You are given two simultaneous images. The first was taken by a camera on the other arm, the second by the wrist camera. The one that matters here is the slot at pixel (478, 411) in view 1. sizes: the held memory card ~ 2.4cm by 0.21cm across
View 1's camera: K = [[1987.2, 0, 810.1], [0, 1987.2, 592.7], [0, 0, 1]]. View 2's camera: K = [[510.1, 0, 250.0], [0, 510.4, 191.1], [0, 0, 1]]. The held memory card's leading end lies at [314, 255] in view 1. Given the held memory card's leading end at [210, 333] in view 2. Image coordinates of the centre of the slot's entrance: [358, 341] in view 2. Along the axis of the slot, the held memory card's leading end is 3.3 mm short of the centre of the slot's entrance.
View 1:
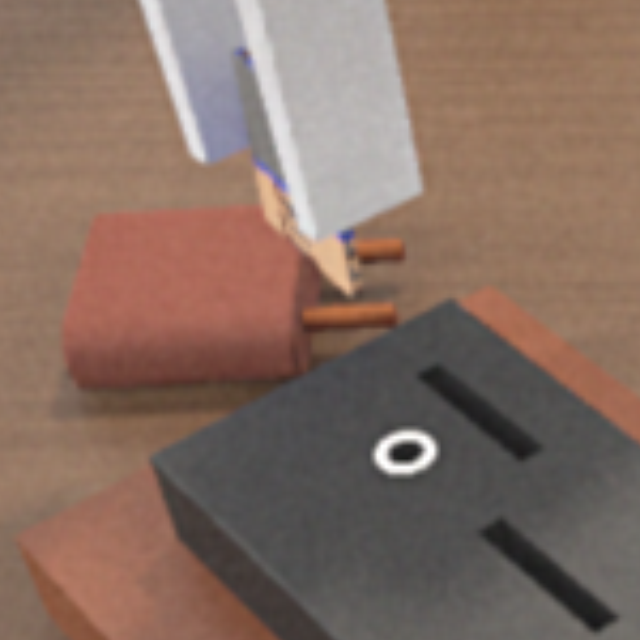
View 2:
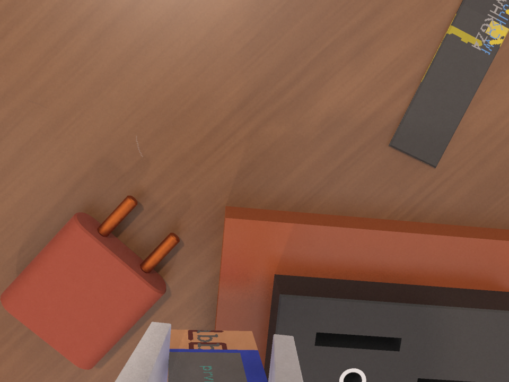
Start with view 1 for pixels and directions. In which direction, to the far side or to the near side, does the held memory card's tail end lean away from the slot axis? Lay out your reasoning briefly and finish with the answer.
If it were straight, the held memory card would be seen about 55° from end-on
It's seen about 49° from end-on
Its tail end leans 55 - 49 = 6° to the near side, so its leading end points to the far side
So: near side

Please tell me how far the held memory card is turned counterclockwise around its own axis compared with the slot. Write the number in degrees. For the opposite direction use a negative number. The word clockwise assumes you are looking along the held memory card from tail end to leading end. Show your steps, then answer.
Across its leading end, its midline runs from [308, 258] to [319, 252]
Matched to the slot, that would run from [308, 258] to [319, 252]
So it's rolled about 0°
So: 0

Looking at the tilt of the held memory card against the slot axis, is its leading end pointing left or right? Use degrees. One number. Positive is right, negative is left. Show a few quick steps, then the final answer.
Leading end at [314, 255]
10 mm back along its center line: [304, 205]
If it were straight, that would be at [301, 202]
The difference has a component of 2.6 px right
At about 6.67 px/mm, that's 2.6 / 6.67 = 0.4 mm
Its tail end leans asin(0.4 / 10) = 2° that way, so its leading end points left
So: -2

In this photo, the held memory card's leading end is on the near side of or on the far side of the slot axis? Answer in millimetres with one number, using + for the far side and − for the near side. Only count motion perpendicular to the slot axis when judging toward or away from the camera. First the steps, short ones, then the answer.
View 1: leading end at [314, 255], slot at [478, 411]
View 2: leading end at [210, 333], slot at [358, 341]
Let g be the gap along the axis, d the offset away from view 1's camera, and s the offset to the right in view 1
s ≈ -19.2 mm
In view 1 it looks 28.1 mm out along the axis: 0.76 g + 0.65 d + 0.03 s = 28.1
In view 2 it looks -20.3 mm out along the axis: 0.51 g - 0.75 d - 0.43 s = -20.3
Solving: g = 3.3 mm, d = 40.3 mm
So: 40.3
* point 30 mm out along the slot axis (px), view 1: [448, 244]
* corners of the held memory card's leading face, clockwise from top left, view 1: [265, 219], [277, 213], [363, 292], [352, 298]
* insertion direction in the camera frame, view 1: [0.01, 0.69, 0.73]
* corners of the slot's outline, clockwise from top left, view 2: [316, 332], [401, 338], [399, 351], [314, 345]
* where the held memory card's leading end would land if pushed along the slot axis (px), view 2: [211, 328]
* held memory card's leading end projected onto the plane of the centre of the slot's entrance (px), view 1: [318, 272]

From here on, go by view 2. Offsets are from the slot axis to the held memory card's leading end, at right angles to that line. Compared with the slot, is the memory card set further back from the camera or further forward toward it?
Further forward

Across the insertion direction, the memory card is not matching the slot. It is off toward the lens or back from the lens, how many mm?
Toward the lens, 15.6 mm.

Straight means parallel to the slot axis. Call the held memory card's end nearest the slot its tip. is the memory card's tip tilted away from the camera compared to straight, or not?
no

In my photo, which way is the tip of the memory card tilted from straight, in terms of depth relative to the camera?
Toward the camera
